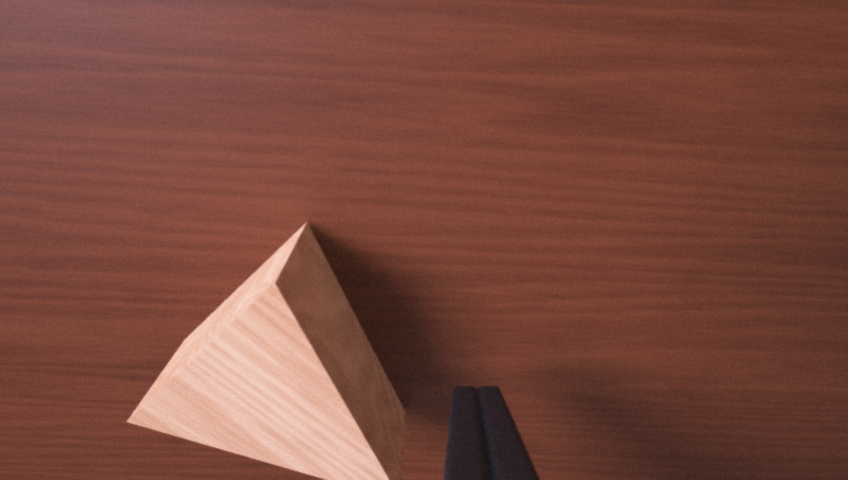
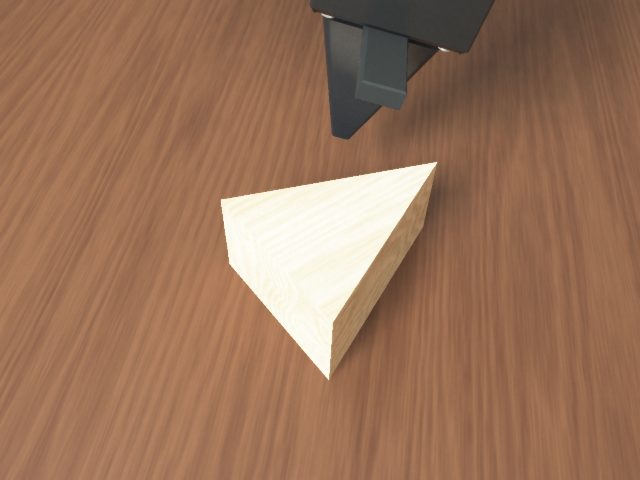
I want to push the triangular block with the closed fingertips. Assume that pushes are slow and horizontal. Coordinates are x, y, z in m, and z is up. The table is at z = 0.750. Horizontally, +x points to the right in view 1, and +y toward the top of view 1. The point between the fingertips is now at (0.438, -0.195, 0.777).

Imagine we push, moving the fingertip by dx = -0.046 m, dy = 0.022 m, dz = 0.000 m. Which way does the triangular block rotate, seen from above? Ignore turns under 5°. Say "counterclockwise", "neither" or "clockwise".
counterclockwise

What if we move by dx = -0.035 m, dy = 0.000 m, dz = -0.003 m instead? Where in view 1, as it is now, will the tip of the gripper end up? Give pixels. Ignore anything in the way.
(335, 385)
